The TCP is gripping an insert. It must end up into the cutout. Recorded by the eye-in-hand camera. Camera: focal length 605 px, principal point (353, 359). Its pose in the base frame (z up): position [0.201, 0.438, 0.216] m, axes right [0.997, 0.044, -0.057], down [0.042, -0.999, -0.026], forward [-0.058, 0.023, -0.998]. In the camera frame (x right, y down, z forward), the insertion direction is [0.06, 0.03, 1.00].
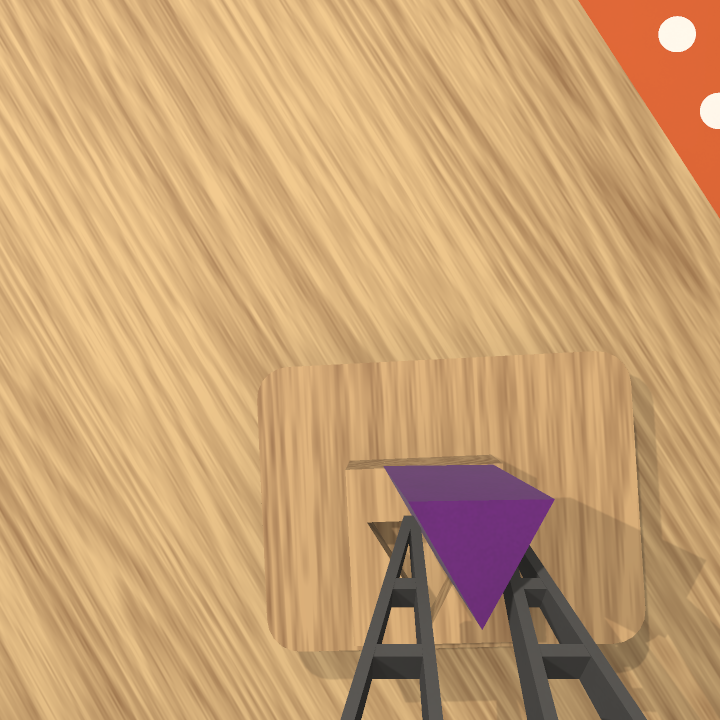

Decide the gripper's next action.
Tilt the insert's rear end 7.3° to the left, pivoting on its leading end. Roll it 2.9° anticlockwise, as seen from its rear end. Move the insert 21.2 mm toward the bottom of the picture. Then slide it straight in.
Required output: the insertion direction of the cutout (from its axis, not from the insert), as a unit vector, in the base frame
[0.00, 0.00, -1.00]
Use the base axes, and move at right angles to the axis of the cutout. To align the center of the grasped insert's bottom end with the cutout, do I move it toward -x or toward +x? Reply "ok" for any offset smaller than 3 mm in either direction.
ok
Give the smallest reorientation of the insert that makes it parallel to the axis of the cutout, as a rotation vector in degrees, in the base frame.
[-1, -7, 0]
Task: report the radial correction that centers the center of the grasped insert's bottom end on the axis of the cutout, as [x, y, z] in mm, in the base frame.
[-0.1, -21.2, 0.0]
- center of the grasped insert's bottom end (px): (438, 497)
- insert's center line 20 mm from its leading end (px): (458, 518)
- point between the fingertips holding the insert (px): (455, 522)
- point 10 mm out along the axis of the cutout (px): (430, 565)
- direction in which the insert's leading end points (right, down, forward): [-0.07, 0.00, 1.00]
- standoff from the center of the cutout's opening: 23.6 mm
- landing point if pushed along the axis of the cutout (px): (431, 481)
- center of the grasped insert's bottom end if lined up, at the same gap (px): (434, 583)
